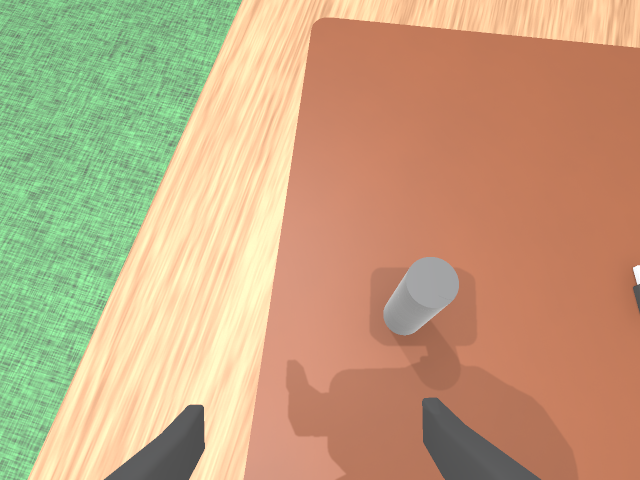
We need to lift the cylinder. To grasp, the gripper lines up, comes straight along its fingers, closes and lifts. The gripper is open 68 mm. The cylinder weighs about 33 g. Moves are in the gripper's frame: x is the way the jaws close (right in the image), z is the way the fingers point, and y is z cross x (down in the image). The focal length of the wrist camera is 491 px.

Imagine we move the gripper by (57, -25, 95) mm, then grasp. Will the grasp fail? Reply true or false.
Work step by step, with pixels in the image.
Open fingertips: (356, 302) and (489, 299)
Their height above the table: 54 mm
Way in: clear.
The fingers overlap it by 27 mm from their tips.
Width at the pads: 24 mm
Once gripped, the pads press on it head-on.
Weight: about 33 g
Center of mass: (415, 300)
The pads can hold that.
Answer: false

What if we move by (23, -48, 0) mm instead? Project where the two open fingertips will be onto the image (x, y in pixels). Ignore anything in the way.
(276, 272) and (493, 267)

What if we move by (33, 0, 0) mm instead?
(310, 424) and (526, 418)

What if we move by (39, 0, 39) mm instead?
(326, 386) and (499, 381)

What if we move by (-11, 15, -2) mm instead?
(168, 478) and (389, 471)
